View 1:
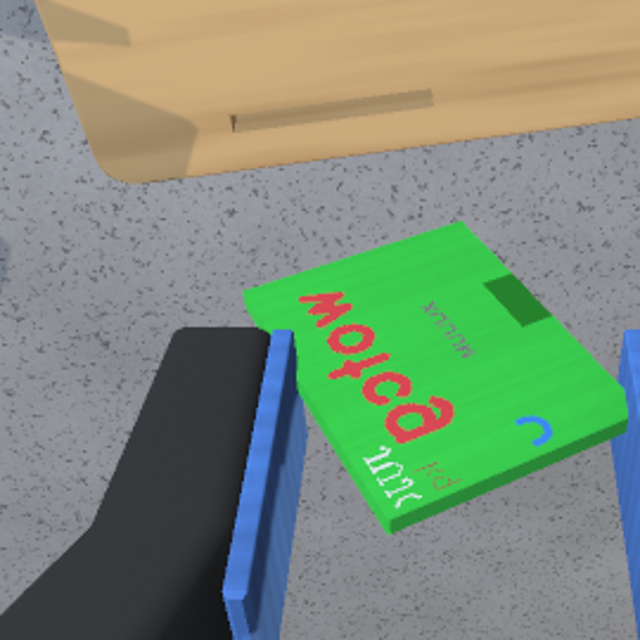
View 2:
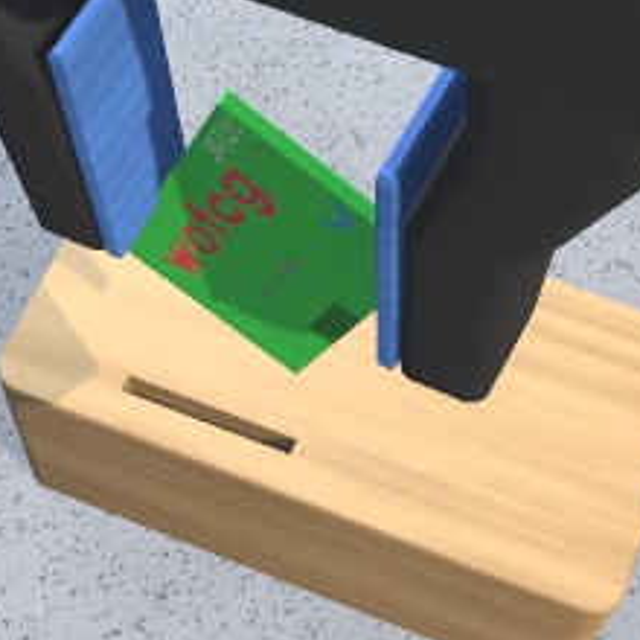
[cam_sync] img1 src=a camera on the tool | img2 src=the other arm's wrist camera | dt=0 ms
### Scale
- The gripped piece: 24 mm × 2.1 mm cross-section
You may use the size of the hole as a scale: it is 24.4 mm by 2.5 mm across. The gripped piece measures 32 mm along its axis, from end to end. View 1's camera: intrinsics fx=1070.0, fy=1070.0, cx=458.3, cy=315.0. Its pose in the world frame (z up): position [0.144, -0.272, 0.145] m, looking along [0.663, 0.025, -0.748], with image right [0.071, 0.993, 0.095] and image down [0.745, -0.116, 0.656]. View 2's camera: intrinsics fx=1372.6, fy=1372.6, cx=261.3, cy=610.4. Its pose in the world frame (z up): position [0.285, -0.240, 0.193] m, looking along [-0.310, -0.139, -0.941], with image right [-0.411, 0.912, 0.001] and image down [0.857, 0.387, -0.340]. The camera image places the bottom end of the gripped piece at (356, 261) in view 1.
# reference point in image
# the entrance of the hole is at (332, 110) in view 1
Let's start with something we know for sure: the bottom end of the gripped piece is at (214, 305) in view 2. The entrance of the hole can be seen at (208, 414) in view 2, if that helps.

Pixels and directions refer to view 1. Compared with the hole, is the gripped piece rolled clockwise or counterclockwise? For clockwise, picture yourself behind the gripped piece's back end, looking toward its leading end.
Clockwise
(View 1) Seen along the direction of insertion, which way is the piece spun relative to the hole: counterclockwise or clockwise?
It's spun clockwise.
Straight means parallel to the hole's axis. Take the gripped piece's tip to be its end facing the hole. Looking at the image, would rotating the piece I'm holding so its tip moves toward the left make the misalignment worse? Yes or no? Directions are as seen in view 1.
Yes
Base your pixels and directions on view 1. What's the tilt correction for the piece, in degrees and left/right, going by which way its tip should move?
23° right
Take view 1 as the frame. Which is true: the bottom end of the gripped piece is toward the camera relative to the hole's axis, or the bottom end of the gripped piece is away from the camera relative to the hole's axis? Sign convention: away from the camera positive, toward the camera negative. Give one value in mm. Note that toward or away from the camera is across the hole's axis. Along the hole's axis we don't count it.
0
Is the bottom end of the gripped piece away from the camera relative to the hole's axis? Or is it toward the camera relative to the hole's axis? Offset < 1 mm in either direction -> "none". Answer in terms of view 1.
none
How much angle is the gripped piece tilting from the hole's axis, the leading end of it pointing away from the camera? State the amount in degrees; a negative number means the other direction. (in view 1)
3
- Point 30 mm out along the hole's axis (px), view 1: (334, 265)
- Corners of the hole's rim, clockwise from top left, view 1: (229, 115), (431, 88), (433, 106), (234, 133)
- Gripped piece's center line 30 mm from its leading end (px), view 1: (509, 454)
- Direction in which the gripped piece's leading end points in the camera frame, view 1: [-0.48, -0.56, 0.67]
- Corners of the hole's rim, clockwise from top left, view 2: (128, 375), (297, 439), (290, 455), (121, 390)
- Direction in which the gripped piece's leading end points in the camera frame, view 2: [-0.36, 0.15, 0.92]
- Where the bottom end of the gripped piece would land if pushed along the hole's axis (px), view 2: (220, 425)
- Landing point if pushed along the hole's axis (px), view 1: (350, 114)
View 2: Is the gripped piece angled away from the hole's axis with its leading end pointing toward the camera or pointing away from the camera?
Away
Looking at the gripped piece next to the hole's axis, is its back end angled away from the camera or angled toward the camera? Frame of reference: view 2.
Toward
